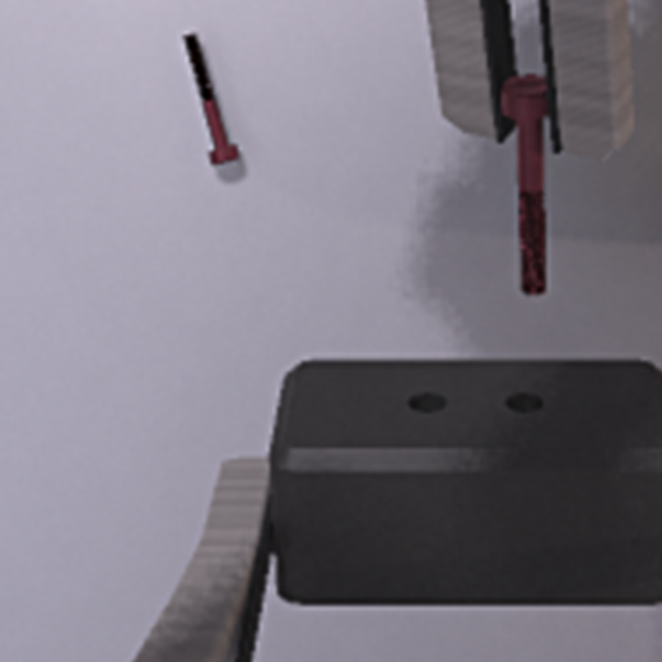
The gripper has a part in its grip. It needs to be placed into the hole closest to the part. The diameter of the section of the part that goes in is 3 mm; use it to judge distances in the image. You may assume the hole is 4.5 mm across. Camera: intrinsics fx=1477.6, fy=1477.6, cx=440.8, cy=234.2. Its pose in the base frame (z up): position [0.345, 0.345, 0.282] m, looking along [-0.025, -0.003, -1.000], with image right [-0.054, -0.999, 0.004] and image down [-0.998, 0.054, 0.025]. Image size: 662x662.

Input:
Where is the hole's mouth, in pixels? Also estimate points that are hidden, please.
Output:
(524, 402)
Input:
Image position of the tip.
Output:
(533, 289)
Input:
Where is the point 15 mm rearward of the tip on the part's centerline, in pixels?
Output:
(530, 167)
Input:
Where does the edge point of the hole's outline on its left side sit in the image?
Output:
(505, 402)
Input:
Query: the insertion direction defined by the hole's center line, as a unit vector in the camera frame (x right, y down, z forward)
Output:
[0.00, 0.91, 0.41]
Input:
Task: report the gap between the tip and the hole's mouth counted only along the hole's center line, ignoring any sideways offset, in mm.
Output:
15
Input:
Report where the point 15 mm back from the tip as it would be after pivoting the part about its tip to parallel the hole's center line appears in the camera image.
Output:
(537, 162)
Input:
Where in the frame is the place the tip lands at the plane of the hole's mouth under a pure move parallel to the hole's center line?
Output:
(530, 411)
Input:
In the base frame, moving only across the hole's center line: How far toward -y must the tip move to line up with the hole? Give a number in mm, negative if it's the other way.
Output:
-1
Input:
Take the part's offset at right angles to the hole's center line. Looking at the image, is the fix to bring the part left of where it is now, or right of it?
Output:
The fix is to bring it left.
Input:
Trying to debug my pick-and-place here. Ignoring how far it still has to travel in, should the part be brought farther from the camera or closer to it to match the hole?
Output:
Farther
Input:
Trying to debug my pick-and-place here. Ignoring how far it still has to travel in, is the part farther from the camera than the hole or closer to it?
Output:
Closer
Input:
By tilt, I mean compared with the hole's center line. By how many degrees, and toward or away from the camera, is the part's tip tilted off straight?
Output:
5 degrees, away from the camera.
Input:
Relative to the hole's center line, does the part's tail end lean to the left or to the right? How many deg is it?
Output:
3° left
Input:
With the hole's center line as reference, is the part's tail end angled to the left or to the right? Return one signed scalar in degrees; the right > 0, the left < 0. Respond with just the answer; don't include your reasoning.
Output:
-3
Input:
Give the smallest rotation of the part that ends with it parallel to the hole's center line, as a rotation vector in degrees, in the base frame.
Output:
[1, 5, -3]
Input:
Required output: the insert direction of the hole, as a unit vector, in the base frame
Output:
[-0.92, 0.05, -0.39]
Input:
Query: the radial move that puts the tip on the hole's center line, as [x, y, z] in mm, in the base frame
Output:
[0.8, 0.5, -1.7]
